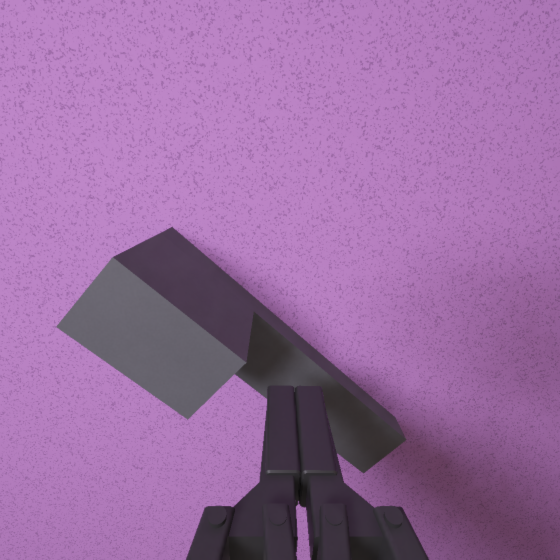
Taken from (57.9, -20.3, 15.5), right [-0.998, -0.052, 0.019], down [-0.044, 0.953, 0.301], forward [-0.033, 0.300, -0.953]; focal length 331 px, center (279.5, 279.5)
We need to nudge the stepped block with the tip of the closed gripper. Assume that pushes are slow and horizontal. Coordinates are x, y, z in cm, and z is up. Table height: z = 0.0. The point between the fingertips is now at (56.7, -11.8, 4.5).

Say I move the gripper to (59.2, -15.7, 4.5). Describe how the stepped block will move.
It slides, and turns counterclockwise by about 10° (seen from above).
